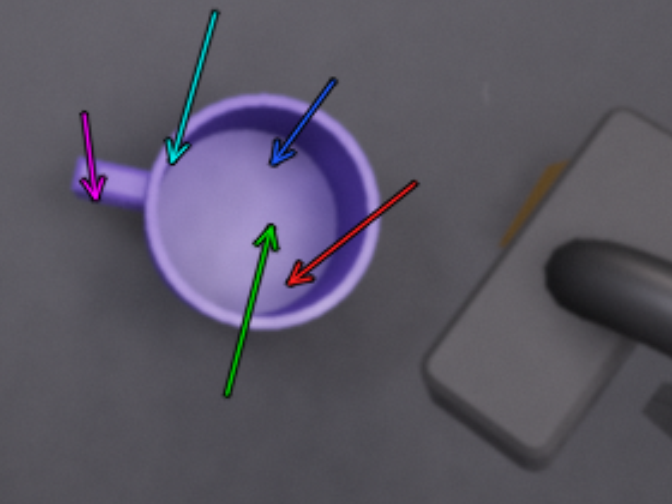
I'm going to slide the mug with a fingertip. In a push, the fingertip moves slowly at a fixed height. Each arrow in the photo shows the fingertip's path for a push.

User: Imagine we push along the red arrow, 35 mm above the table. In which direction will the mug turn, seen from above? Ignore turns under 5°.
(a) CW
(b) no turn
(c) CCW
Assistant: a
